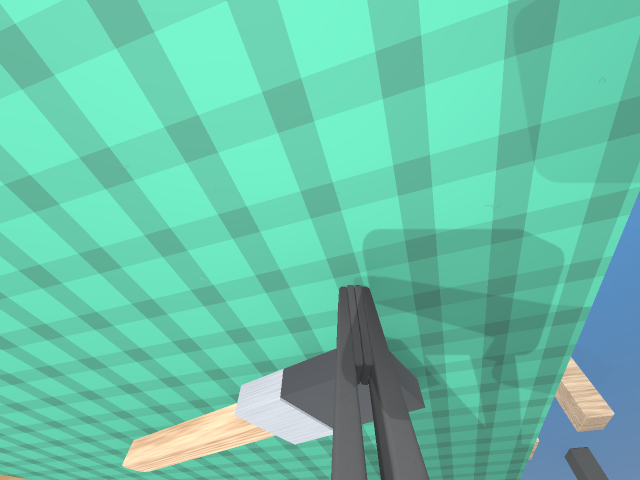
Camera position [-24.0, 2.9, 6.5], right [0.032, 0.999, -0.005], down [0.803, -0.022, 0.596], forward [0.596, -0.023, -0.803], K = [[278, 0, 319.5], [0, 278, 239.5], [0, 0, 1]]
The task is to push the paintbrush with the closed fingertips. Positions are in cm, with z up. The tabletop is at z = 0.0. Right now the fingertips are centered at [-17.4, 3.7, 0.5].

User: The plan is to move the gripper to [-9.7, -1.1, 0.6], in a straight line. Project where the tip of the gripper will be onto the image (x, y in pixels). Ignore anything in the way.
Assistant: [246, 409]

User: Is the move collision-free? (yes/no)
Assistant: no
